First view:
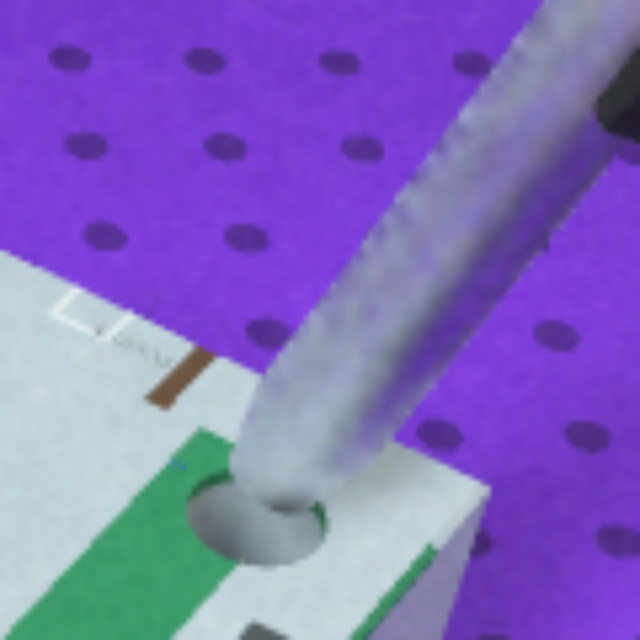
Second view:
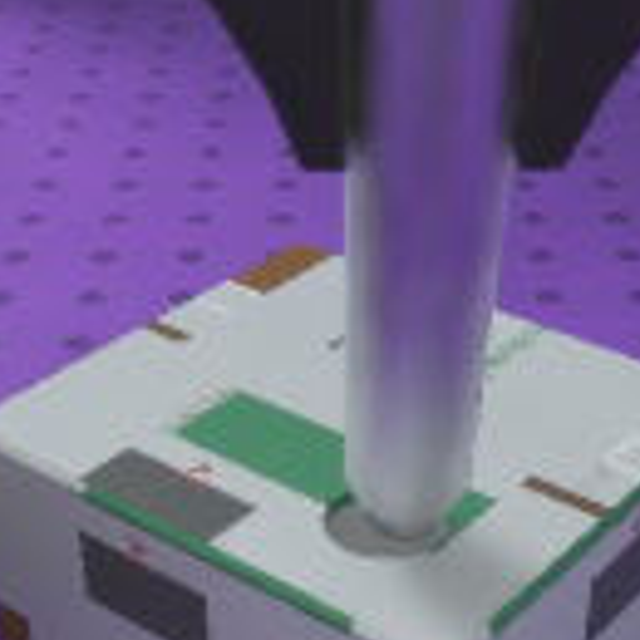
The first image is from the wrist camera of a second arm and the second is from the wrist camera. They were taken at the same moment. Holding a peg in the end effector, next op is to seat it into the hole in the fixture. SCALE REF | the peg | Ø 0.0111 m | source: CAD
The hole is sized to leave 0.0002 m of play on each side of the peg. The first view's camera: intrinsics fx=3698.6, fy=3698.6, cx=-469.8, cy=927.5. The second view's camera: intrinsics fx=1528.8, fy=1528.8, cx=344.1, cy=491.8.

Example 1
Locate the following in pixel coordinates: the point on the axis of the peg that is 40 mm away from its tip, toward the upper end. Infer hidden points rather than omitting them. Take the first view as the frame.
[560, 105]
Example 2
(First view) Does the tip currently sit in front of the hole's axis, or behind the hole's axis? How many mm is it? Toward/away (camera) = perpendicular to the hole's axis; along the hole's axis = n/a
behind, 1.9 mm
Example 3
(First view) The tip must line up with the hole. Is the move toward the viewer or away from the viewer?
toward
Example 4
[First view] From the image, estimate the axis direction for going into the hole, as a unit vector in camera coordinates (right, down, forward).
[-0.04, 0.64, 0.77]
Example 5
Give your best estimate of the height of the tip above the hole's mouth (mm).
2.4 mm
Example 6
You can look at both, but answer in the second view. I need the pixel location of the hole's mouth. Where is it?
[385, 520]
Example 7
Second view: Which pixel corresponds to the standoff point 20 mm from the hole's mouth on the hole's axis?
[388, 326]
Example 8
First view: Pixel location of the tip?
[269, 480]
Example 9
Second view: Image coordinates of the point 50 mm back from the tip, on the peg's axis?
[434, 62]
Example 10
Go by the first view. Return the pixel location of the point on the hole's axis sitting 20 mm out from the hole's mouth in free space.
[305, 328]
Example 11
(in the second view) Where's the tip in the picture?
[405, 504]
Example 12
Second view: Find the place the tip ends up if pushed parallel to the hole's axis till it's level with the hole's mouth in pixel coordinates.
[405, 526]
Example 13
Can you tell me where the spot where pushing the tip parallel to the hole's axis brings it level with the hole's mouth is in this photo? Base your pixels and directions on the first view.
[264, 502]
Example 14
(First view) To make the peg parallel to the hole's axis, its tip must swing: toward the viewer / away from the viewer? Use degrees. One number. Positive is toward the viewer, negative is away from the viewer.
-8
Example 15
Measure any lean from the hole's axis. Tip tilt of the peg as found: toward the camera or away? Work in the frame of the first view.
As found, the tip is tilted 8° toward the camera.
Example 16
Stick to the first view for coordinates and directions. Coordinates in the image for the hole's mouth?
[256, 516]
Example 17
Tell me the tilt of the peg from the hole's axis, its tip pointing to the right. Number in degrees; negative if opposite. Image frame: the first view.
-20
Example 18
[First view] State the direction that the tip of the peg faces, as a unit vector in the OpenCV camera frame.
[-0.39, 0.60, 0.70]
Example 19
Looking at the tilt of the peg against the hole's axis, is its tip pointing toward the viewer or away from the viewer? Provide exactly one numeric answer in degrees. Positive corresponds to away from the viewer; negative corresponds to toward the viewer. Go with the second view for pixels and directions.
21
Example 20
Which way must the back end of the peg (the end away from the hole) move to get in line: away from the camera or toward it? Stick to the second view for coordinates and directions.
Away from the camera
